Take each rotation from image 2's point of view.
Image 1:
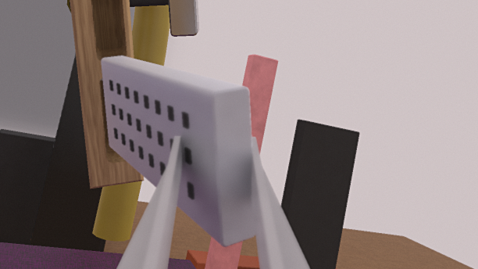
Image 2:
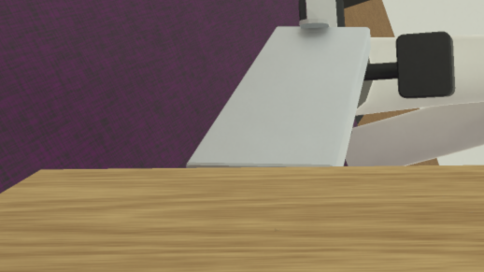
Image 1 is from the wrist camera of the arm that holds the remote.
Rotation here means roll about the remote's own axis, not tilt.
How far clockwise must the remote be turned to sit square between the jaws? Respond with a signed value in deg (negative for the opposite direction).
-5
